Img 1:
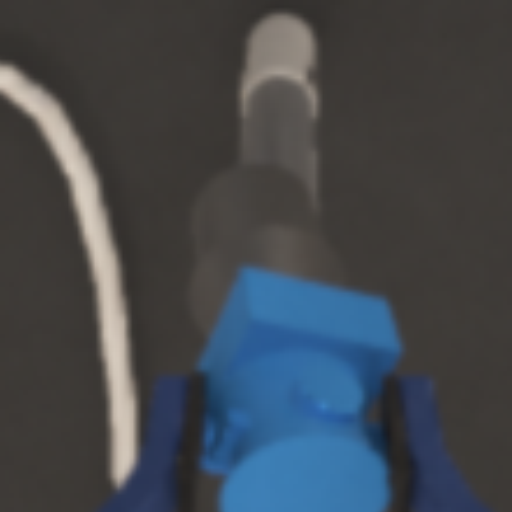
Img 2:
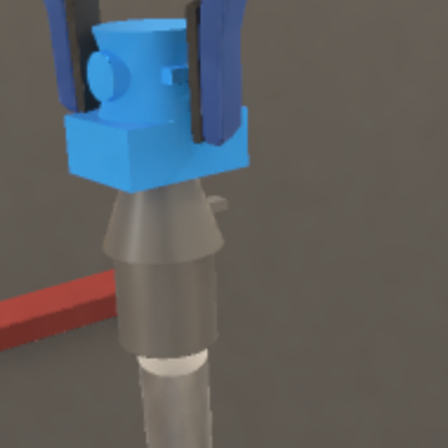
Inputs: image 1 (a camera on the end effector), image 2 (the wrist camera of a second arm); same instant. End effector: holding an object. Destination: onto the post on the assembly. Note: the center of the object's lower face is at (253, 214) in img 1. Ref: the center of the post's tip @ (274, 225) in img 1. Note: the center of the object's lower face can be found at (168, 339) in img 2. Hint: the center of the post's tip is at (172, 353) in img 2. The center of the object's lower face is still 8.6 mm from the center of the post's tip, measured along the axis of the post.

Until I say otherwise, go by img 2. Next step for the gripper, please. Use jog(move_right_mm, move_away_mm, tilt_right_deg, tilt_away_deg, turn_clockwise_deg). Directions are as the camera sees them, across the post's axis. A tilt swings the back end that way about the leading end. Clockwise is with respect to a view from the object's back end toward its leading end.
jog(0.6, 6.2, -1, -14, 0)
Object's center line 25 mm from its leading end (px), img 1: (273, 320)
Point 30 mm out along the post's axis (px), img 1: (272, 310)
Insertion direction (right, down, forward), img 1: [0.00, -0.29, 0.96]
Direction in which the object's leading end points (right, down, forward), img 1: [-0.13, -0.48, 0.87]
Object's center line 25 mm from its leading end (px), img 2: (161, 211)
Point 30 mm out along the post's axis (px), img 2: (163, 224)
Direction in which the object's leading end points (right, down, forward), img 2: [0.04, 0.93, 0.35]
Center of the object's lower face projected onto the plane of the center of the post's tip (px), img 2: (171, 374)
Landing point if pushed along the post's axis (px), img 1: (255, 193)
